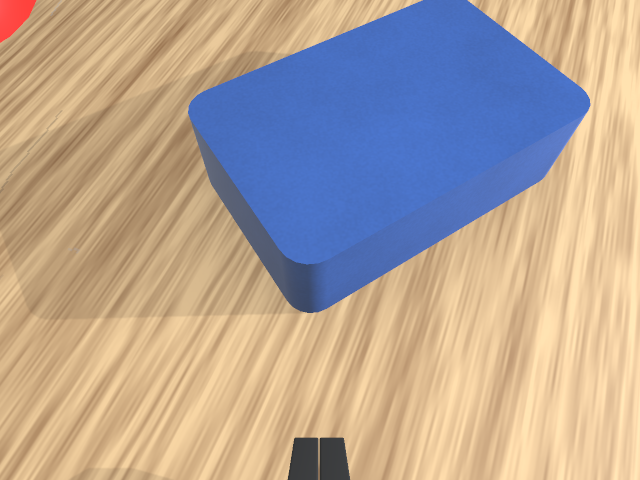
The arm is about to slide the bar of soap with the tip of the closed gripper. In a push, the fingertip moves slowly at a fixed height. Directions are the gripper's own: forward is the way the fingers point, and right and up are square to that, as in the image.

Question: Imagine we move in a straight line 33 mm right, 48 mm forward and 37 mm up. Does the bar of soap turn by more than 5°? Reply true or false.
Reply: true

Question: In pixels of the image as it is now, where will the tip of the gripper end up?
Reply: [459, 189]

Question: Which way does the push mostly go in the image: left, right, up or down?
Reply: up

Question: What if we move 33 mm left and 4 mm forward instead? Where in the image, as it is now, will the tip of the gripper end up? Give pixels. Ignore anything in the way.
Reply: [139, 449]
